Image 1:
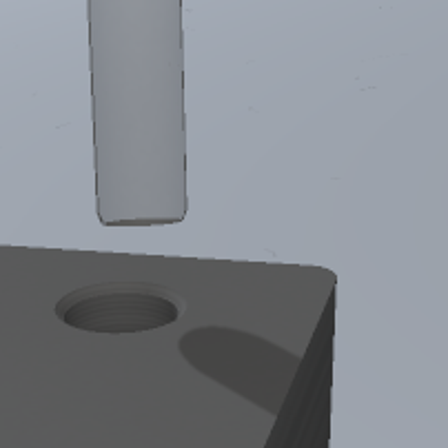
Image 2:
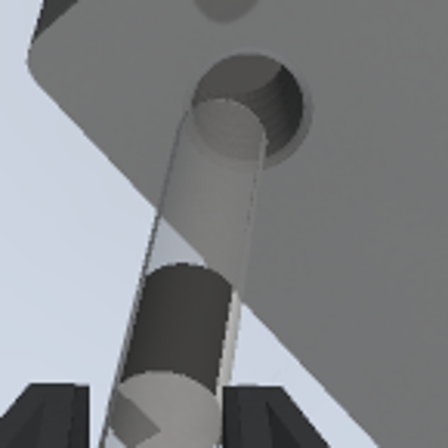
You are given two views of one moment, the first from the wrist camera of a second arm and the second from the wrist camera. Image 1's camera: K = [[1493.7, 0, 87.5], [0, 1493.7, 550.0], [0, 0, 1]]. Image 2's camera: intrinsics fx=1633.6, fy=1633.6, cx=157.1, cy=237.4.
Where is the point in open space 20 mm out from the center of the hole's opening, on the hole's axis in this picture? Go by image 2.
[258, 177]
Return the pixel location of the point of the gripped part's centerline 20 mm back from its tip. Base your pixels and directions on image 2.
[198, 254]
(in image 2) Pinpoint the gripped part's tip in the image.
[222, 135]
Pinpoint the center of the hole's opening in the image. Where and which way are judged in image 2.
[248, 110]
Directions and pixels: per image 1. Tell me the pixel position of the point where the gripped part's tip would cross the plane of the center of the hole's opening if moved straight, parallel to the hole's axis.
[144, 299]
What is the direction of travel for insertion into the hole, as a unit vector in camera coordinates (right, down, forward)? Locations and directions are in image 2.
[0.00, -0.37, 0.93]
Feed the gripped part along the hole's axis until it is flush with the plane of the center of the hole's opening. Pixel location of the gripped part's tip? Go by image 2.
[219, 111]
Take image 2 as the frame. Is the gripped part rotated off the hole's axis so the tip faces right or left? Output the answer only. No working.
Right
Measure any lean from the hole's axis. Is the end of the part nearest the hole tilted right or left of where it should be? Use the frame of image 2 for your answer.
right
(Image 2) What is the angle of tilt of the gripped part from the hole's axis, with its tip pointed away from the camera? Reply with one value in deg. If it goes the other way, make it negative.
-11
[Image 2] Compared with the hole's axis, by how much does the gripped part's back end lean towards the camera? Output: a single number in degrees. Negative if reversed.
-11
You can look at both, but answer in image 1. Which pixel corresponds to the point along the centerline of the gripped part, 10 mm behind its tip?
[138, 111]
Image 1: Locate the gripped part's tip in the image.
[142, 222]
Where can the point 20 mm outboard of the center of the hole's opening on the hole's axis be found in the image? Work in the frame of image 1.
[112, 96]
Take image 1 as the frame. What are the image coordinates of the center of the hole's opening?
[120, 306]
